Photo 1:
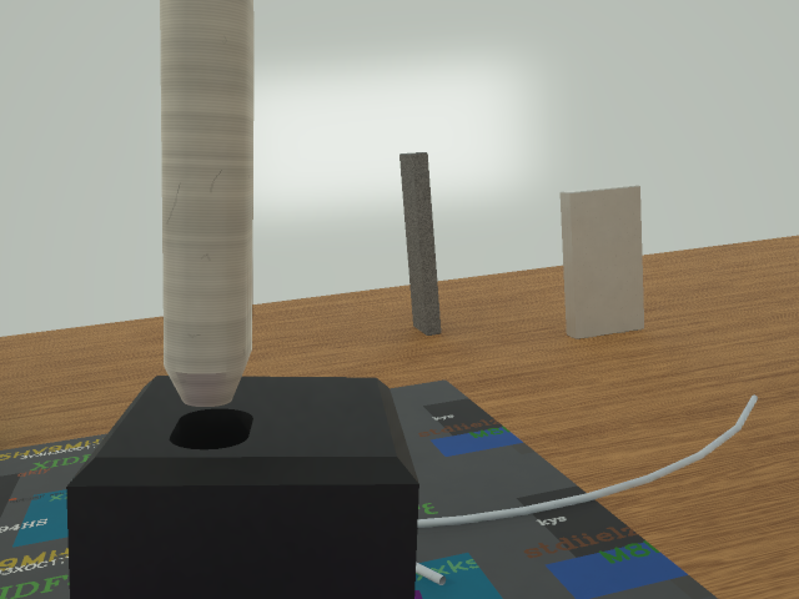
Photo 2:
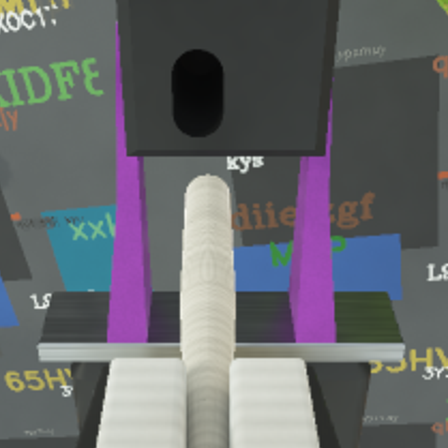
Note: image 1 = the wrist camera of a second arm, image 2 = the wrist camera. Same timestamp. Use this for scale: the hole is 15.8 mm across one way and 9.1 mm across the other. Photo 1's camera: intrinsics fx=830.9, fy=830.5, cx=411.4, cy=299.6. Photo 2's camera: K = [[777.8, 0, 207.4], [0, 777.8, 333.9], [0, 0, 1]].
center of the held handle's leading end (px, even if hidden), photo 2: (207, 202)
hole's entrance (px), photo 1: (213, 427)
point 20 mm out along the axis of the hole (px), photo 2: (196, 139)
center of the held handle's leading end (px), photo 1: (210, 394)
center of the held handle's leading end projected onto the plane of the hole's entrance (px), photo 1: (210, 478)
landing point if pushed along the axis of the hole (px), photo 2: (207, 180)
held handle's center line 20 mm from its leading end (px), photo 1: (209, 194)
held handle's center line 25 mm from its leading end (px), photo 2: (207, 277)
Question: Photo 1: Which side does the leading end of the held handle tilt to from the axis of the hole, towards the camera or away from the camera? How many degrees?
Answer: 0°
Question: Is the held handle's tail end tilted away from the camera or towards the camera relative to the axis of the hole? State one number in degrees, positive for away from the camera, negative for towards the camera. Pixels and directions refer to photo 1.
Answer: 0
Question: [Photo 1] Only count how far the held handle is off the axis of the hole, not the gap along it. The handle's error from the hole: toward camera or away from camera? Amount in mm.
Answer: Toward camera, 16.6 mm.
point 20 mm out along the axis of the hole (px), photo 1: (212, 264)
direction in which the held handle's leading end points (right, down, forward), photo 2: [0.00, -0.60, 0.80]
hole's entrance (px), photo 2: (197, 94)
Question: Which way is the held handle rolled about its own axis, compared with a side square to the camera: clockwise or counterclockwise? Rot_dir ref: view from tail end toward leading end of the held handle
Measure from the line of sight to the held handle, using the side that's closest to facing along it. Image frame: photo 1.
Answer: clockwise
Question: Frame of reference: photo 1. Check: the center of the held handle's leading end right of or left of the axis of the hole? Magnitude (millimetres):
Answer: 0.3 mm left
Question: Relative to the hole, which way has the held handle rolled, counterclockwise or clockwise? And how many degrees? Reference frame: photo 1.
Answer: 0°
